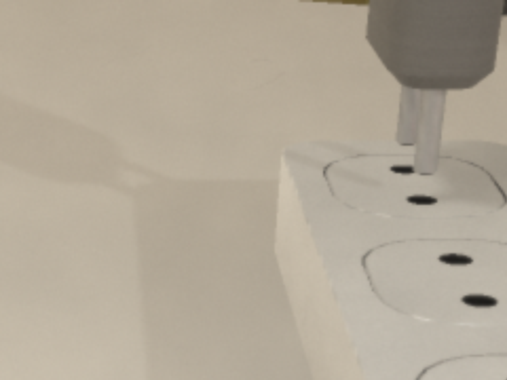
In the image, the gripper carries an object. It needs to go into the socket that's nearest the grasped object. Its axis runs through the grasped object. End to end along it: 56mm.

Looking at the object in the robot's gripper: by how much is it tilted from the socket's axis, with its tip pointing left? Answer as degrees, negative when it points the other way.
+0.1
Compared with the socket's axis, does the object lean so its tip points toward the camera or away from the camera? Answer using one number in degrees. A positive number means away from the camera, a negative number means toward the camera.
-0.1
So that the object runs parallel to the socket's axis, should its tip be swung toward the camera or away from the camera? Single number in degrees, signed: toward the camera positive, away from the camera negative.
-0.1
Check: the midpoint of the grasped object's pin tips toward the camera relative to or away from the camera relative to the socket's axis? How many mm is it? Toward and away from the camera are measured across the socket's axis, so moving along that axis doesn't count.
toward, 0.1 mm
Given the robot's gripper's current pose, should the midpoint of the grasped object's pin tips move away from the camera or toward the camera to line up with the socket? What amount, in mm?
away, 0.1 mm
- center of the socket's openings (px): x=412, y=184
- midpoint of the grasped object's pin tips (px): x=415, y=157
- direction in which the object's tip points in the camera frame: [0.02, 0.88, 0.48]
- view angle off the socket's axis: 72.7°
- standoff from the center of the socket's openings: 5.3 mm
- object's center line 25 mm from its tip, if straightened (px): x=430, y=23
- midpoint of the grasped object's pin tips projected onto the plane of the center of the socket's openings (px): x=412, y=184
